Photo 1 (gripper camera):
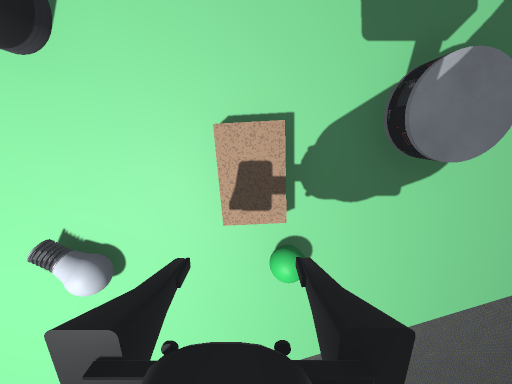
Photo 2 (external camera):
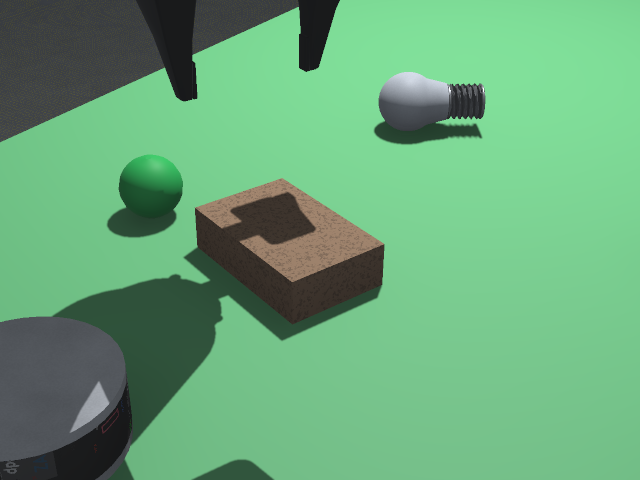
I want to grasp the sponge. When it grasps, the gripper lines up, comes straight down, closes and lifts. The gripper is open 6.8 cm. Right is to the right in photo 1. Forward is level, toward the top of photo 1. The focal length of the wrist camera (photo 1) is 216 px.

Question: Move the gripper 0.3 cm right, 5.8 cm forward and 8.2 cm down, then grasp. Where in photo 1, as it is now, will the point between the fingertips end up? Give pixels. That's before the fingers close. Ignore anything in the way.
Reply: [250, 157]

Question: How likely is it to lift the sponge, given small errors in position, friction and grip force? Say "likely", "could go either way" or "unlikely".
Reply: likely

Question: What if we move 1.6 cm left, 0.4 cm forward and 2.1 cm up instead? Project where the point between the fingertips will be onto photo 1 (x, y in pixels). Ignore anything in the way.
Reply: [210, 277]

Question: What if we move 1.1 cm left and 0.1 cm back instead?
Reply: [225, 262]

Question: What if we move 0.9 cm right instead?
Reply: [257, 261]
